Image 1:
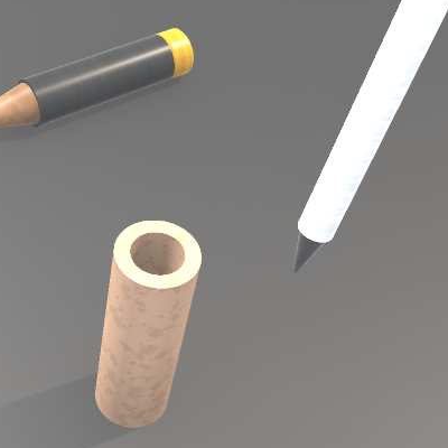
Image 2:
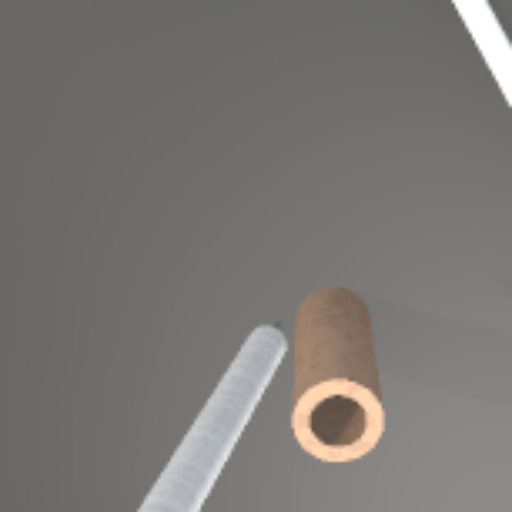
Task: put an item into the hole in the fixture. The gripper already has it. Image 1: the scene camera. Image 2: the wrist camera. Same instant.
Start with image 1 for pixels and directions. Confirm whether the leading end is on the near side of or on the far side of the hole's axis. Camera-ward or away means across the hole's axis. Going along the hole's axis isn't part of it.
Near side
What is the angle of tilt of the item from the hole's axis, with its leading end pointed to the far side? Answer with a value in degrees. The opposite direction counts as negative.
-9
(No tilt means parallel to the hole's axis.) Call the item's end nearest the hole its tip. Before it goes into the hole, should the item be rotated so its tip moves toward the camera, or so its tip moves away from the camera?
It should be rotated so its tip moves away from the camera.
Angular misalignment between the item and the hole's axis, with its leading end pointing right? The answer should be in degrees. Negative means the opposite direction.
-6
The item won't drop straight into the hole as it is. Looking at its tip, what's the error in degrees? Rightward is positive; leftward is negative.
-6°
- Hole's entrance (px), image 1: (157, 253)
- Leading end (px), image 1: (295, 271)
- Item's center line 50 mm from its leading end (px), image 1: (394, 67)
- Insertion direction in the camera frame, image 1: [-0.08, 0.66, 0.75]
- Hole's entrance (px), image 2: (338, 421)
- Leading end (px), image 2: (280, 322)
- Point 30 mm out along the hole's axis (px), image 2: (341, 488)
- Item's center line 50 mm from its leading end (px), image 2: (216, 430)
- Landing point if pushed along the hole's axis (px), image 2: (281, 303)
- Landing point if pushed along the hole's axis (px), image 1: (283, 302)
